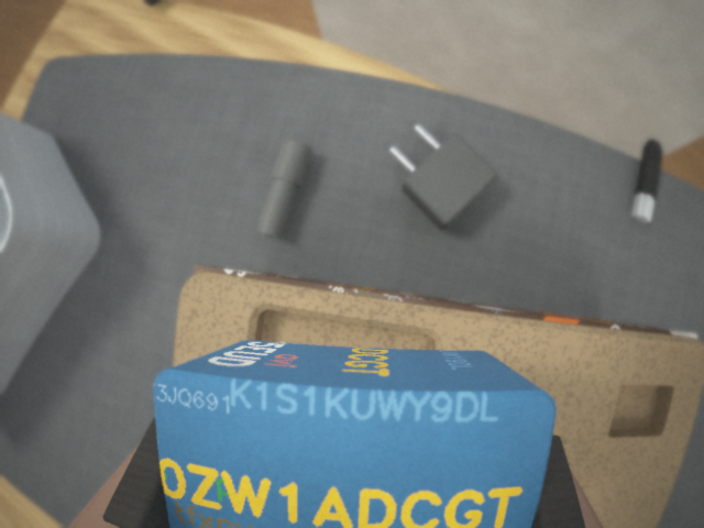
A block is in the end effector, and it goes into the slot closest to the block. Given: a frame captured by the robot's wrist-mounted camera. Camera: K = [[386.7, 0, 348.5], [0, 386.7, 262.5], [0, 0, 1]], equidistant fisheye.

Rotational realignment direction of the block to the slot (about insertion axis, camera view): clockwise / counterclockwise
clockwise
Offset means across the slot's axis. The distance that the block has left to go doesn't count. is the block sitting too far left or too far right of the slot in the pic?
too far right
